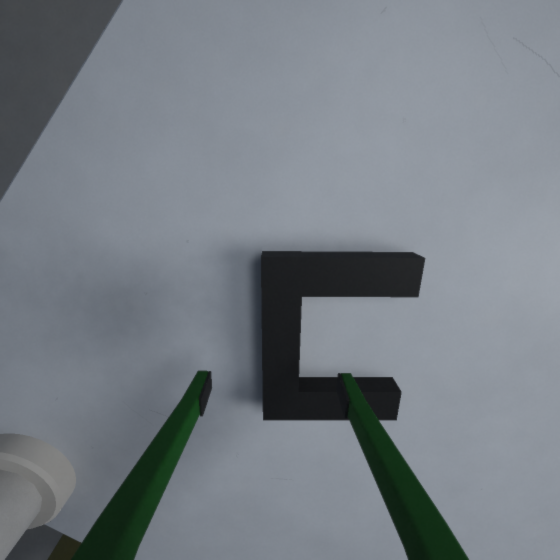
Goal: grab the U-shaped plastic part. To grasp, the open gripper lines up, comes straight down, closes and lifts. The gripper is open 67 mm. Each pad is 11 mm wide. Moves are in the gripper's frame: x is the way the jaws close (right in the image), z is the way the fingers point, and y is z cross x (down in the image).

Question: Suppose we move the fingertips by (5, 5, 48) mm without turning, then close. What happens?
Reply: It's held firmly, and lifts cleanly.

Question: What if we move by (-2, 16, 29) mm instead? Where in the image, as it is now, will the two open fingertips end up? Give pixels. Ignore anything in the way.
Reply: (220, 370) and (323, 372)

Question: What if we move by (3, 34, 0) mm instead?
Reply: (219, 429) and (335, 430)
